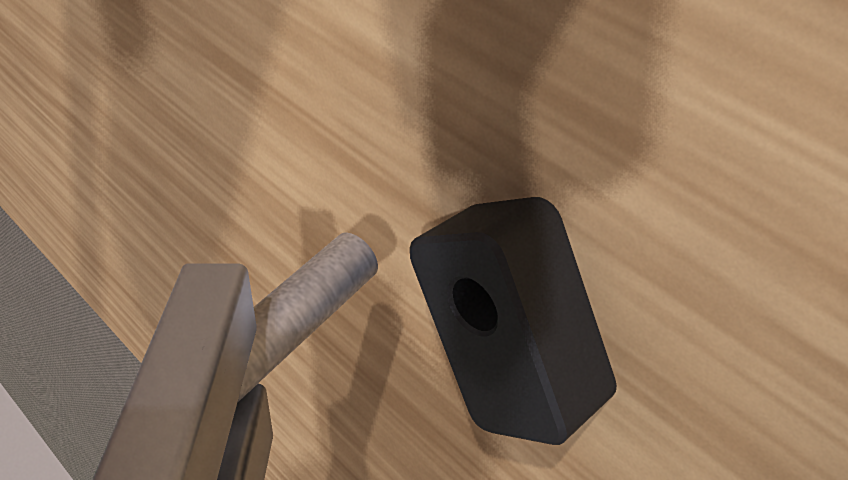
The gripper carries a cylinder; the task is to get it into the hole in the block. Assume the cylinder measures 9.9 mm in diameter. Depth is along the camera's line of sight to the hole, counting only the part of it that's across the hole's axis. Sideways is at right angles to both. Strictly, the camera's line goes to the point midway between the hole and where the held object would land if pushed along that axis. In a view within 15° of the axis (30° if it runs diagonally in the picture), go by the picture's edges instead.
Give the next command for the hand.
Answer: Swing the cylinder's tail end 10.3 deg toward the top of the picture, pivoting on its tip. Move the cylinder 18 mm toward the bottom of the picture and 17 mm nearer to the camera. Then guide it straight in.
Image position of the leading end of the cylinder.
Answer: (356, 255)
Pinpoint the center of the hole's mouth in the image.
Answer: (472, 306)
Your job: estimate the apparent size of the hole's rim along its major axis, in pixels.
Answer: 60 px
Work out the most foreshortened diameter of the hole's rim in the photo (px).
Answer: 36 px
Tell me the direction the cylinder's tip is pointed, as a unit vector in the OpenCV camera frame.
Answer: [0.57, -0.54, 0.62]
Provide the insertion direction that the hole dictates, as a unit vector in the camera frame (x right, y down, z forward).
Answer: [0.69, -0.41, 0.60]
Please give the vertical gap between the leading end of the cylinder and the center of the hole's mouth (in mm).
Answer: 4 mm
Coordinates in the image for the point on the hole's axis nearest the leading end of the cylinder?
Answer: (457, 317)
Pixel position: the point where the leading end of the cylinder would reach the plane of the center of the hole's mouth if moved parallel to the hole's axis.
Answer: (371, 246)
